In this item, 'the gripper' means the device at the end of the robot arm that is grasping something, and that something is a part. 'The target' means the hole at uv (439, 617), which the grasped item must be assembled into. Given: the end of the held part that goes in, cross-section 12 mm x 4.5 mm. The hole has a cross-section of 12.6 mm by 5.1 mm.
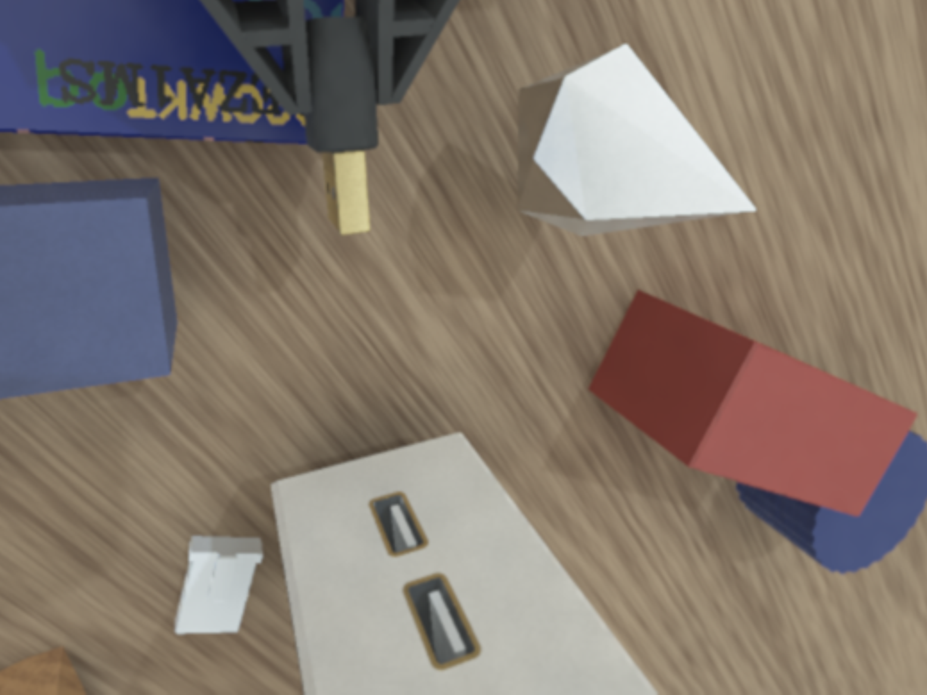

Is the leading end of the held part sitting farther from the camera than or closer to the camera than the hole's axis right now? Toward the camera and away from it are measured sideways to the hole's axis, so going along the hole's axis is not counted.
farther
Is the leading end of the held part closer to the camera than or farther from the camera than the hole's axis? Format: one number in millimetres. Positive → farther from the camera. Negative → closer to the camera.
29.9
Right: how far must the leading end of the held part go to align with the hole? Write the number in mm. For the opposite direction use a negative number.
6.9
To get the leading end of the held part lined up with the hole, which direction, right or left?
right
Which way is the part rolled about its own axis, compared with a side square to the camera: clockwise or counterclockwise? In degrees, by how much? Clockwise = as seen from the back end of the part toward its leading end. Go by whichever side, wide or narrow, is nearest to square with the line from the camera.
counterclockwise, 10 deg
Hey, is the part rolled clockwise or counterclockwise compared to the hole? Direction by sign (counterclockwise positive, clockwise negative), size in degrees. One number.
-2
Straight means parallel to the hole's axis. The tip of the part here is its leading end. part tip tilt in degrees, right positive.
-2
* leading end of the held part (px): (348, 225)
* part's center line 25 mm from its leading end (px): (334, 55)
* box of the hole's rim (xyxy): [406, 576, 477, 666]
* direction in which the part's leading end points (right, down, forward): [0.05, 0.96, 0.29]
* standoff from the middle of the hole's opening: 47.3 mm
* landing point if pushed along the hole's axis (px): (378, 480)
